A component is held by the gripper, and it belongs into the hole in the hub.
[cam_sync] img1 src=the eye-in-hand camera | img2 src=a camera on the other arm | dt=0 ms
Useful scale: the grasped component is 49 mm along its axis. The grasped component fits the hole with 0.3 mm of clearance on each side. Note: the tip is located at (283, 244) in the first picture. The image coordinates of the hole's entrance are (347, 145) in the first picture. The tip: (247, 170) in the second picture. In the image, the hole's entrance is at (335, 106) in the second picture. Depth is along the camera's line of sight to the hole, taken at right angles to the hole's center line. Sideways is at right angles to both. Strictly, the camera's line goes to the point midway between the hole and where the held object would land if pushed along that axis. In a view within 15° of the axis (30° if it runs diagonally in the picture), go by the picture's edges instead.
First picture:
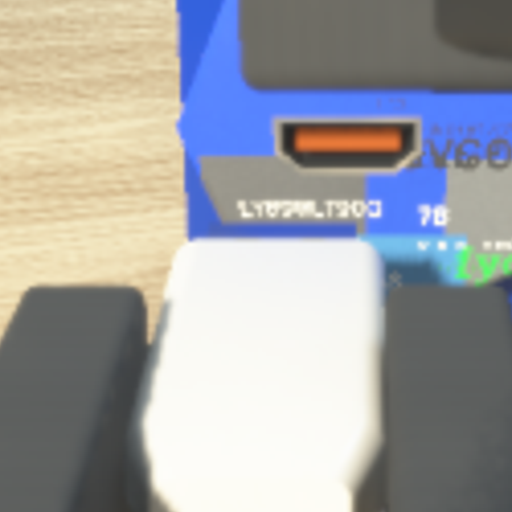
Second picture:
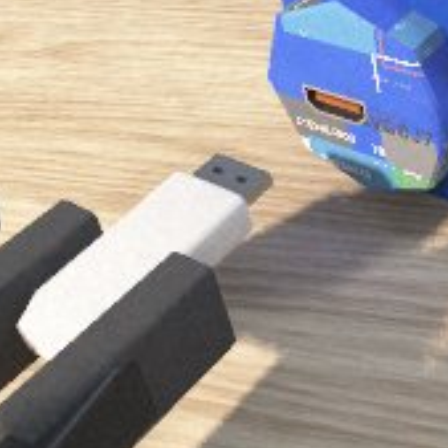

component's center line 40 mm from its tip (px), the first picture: (258, 451)
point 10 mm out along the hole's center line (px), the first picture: (346, 175)
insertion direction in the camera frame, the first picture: [0.00, -0.39, 0.92]
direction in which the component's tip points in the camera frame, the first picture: [0.00, -0.40, 0.92]
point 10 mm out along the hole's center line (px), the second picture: (304, 133)
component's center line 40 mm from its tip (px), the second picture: (90, 312)
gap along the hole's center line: 21.2 mm
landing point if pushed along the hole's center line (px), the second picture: (314, 111)
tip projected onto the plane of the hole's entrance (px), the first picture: (292, 172)
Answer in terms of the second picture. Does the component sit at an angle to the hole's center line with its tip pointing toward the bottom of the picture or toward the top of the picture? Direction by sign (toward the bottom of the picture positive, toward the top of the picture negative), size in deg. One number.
-1
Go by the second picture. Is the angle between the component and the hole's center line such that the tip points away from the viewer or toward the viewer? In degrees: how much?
toward, 1°
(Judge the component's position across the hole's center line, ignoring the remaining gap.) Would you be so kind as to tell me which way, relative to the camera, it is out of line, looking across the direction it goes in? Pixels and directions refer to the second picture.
Away from the camera
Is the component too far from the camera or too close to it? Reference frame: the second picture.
Too far from the camera, by 6.5 mm.
